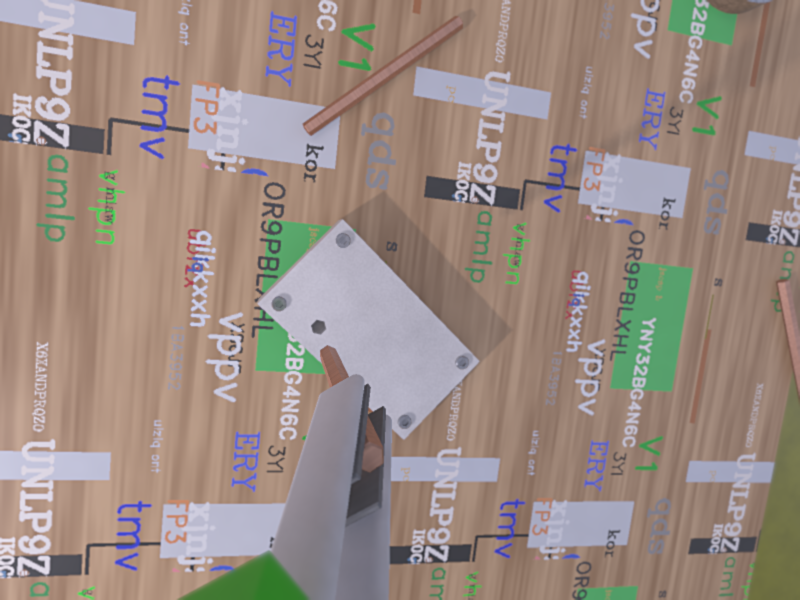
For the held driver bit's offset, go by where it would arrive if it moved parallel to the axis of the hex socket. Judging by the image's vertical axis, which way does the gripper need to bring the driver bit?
Up
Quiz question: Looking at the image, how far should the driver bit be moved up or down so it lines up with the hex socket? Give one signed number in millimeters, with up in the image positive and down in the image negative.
+0.6 mm
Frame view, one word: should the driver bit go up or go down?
up
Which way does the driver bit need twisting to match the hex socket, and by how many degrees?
Counterclockwise, 11°
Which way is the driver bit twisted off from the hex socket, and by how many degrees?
Clockwise, 11°
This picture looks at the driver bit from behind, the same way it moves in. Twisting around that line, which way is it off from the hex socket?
Clockwise.
